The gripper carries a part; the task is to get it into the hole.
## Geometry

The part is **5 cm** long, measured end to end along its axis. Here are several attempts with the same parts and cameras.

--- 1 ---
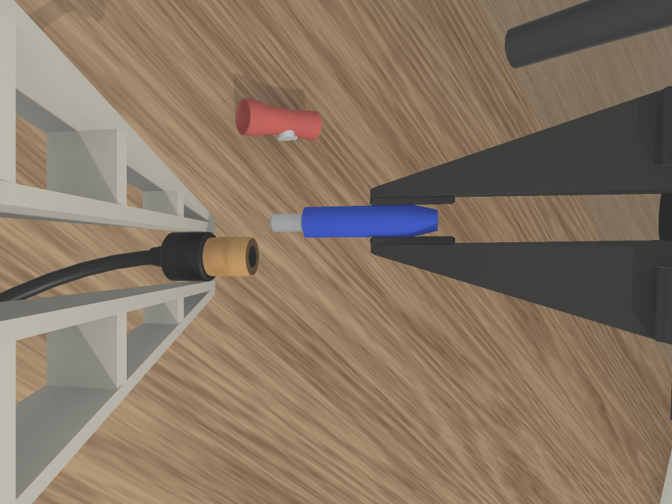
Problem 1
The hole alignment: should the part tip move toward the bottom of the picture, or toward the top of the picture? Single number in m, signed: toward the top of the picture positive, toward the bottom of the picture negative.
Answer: -0.0098

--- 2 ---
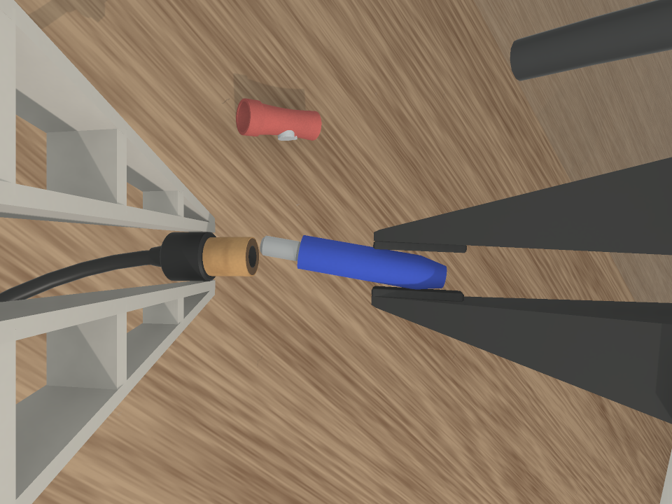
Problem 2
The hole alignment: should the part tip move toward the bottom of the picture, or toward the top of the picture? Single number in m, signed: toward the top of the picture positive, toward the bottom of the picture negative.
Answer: -0.0032

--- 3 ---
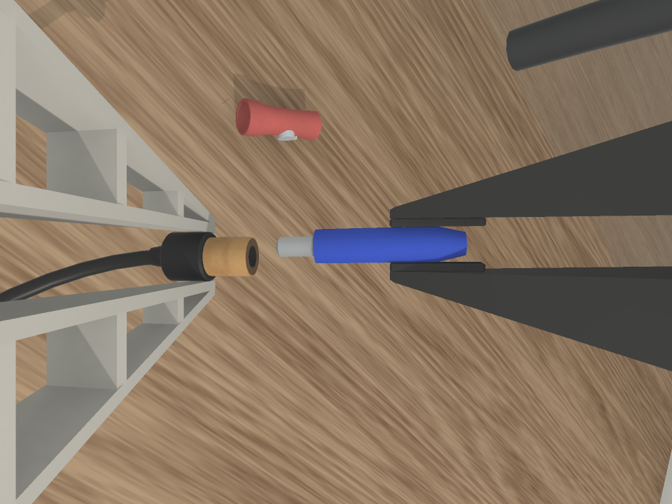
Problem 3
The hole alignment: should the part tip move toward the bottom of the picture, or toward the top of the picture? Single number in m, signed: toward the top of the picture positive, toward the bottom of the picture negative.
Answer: -0.0027

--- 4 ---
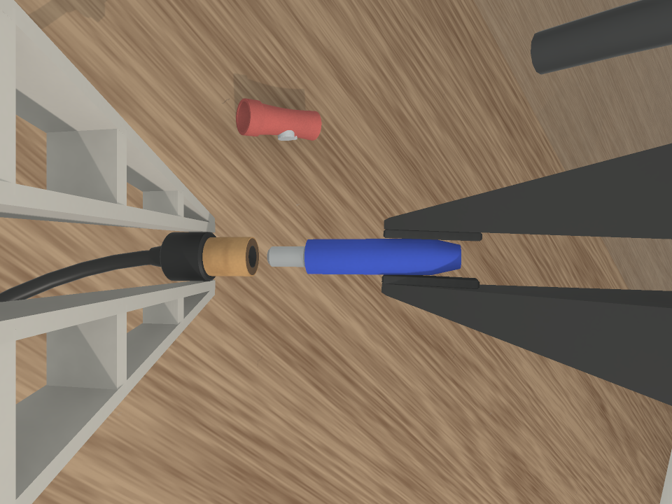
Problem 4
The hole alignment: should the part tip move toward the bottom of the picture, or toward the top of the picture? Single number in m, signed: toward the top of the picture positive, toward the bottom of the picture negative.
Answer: 0.0000
